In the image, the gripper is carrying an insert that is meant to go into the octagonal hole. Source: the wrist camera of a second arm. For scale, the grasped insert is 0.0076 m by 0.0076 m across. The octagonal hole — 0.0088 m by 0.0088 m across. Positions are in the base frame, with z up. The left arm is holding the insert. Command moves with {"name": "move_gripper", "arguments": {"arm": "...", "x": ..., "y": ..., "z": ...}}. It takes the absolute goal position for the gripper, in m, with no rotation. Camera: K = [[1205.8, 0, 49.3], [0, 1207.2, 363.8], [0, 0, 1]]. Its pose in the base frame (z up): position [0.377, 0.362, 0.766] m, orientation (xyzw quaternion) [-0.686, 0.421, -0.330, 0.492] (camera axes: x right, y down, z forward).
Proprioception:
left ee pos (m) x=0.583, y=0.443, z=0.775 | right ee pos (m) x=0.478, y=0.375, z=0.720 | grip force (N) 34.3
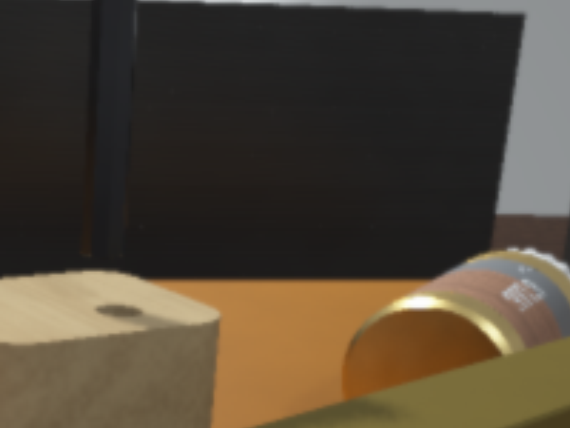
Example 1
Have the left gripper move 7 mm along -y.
{"name": "move_gripper", "arguments": {"arm": "left", "x": 0.583, "y": 0.436, "z": 0.775}}
